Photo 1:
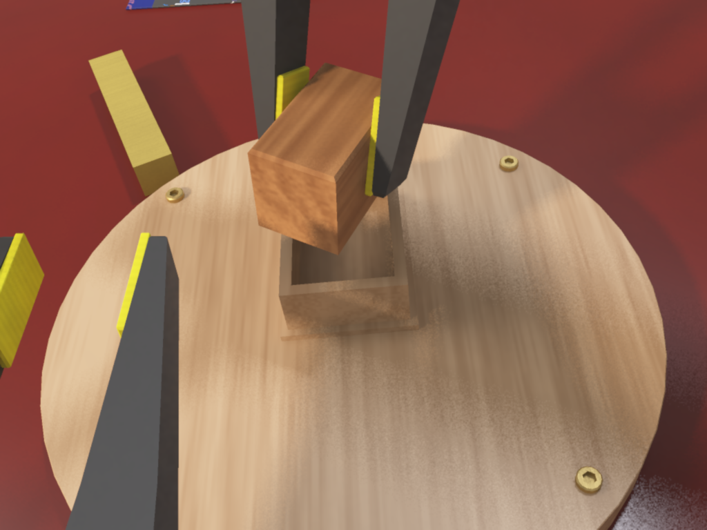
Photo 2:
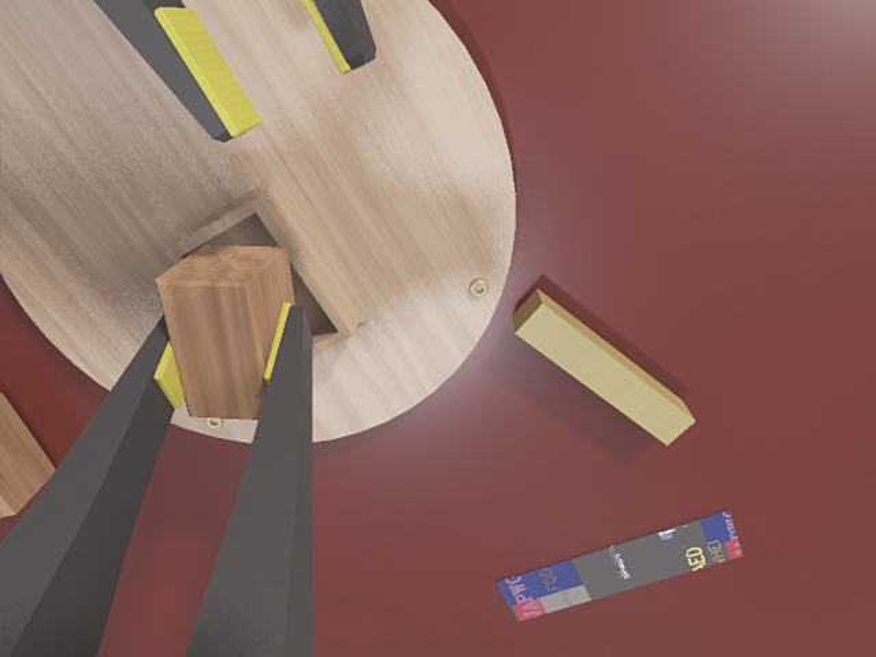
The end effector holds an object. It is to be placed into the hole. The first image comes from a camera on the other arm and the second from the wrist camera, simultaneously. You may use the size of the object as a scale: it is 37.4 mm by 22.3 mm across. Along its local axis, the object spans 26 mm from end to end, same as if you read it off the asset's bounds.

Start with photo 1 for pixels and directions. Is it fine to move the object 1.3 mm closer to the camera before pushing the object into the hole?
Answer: Not yet. Tilt the object's tail end 5 deg left, pivoting on its leading end. Turn it 28 deg counterclockwise, as seen from its tail end. Then make that move, and slide it straight in.
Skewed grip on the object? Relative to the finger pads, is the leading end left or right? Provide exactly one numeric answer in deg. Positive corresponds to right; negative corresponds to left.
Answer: -5
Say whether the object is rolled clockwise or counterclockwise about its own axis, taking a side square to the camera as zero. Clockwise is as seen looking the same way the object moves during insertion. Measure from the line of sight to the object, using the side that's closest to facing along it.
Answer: clockwise
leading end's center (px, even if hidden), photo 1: [332, 193]
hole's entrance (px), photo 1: [340, 221]
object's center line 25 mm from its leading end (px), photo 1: [329, 118]
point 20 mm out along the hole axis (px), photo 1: [332, 165]
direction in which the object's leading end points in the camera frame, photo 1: [0.01, 0.64, 0.77]
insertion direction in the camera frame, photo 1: [0.10, 0.65, 0.75]
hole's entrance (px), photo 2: [262, 295]
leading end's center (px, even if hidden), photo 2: [257, 310]
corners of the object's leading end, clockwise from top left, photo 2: [209, 247], [285, 249], [302, 367], [233, 364]
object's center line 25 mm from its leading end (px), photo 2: [217, 354]
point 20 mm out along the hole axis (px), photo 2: [239, 324]
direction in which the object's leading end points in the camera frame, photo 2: [0.10, -0.44, 0.89]
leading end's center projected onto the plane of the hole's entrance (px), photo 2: [267, 297]
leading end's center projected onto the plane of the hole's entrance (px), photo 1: [336, 218]
